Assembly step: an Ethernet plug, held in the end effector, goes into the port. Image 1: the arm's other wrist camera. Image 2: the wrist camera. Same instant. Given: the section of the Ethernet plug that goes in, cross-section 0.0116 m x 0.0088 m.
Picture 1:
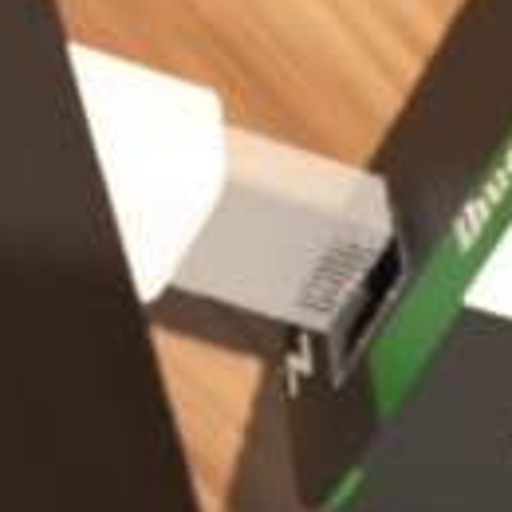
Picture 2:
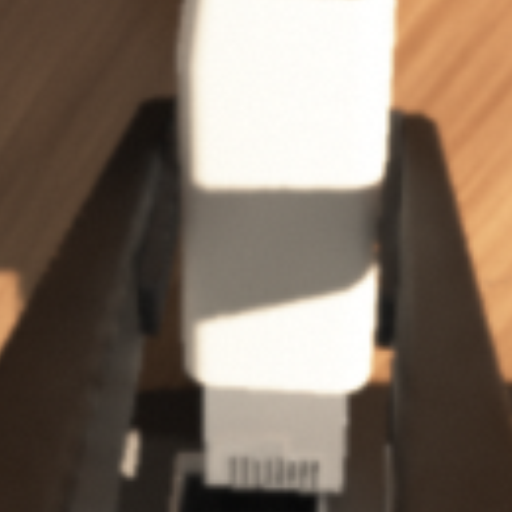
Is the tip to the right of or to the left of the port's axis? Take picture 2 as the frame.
right
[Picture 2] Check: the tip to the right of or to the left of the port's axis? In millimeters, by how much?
right, 2.5 mm
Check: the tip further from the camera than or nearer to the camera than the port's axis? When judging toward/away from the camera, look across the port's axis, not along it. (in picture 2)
further
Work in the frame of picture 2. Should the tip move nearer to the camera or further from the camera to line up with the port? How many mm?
nearer, 1.5 mm
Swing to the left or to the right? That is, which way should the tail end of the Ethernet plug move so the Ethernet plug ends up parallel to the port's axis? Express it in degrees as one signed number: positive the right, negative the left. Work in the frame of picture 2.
-2
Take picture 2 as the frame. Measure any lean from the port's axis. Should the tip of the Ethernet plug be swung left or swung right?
It should be swung right.
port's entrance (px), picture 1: (365, 297)
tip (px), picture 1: (355, 256)
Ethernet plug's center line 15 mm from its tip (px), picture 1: (184, 200)
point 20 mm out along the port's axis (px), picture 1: (132, 230)
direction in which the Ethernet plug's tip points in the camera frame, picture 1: [0.92, 0.31, 0.23]
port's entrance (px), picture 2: (249, 489)
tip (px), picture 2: (276, 460)
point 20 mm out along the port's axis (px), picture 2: (241, 323)
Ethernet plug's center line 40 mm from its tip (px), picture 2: (286, 93)
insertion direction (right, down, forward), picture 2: [-0.03, 0.78, 0.63]
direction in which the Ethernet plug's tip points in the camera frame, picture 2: [-0.07, 0.77, 0.63]
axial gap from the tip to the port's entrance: 1.8 mm
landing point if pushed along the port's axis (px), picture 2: (277, 474)
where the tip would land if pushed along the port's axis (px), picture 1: (375, 262)
